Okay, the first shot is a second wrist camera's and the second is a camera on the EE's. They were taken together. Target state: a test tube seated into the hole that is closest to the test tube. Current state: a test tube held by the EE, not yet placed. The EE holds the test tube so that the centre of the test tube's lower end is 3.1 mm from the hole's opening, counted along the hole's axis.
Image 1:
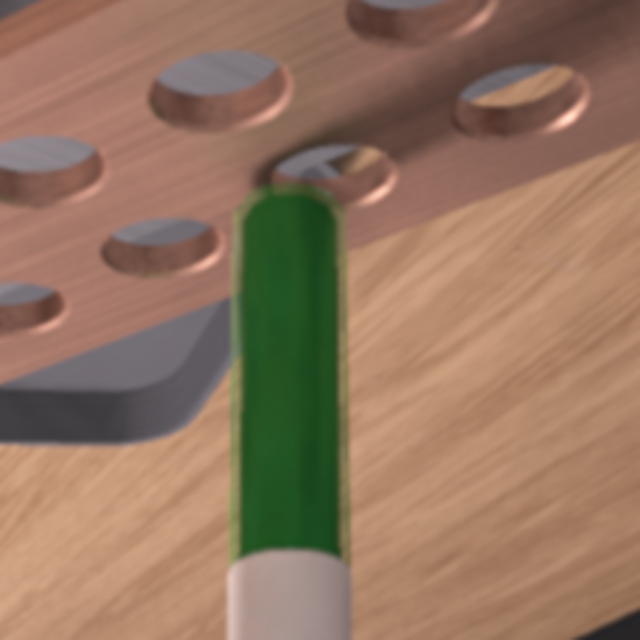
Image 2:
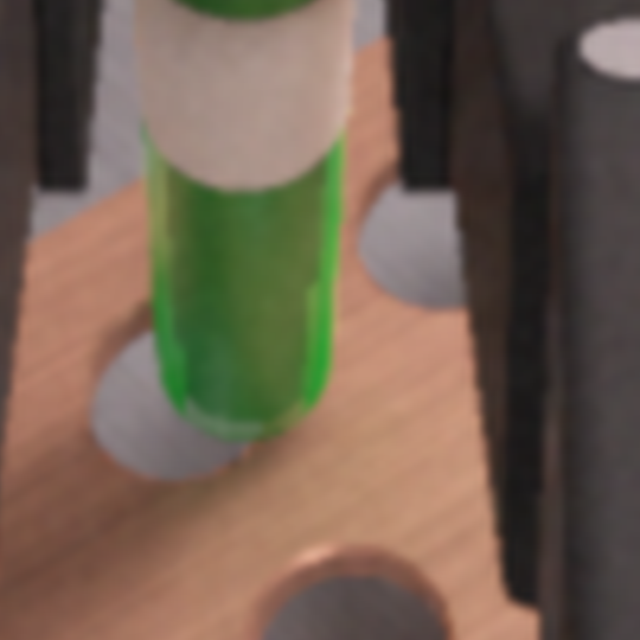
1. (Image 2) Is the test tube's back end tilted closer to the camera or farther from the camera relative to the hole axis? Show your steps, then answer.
If it were straight, the test tube would be seen about 27° from end-on
It's seen about 21° from end-on
Its back end leans 27 - 21 = 6° closer to the camera, so its tip points farther from the camera
Answer: closer
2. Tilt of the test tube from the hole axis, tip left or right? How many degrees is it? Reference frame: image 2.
left, 5°
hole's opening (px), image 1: (332, 181)
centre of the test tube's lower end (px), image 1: (290, 211)
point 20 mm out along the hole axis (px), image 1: (354, 349)
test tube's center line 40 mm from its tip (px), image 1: (290, 552)
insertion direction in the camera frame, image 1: [-0.11, -0.96, 0.24]
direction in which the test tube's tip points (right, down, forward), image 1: [0.00, -0.95, 0.32]
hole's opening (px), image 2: (178, 385)
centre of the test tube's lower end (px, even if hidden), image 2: (243, 360)
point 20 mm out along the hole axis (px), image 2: (139, 250)
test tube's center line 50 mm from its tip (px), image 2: (244, 32)
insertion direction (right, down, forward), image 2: [0.11, 0.63, 0.77]
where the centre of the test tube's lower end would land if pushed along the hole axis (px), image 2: (249, 379)
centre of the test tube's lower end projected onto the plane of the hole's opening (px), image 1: (286, 186)
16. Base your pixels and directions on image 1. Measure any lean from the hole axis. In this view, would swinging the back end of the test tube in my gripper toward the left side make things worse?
Yes
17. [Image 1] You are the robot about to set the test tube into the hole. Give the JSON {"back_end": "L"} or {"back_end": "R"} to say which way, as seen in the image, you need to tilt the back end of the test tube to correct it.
{"back_end": "R"}
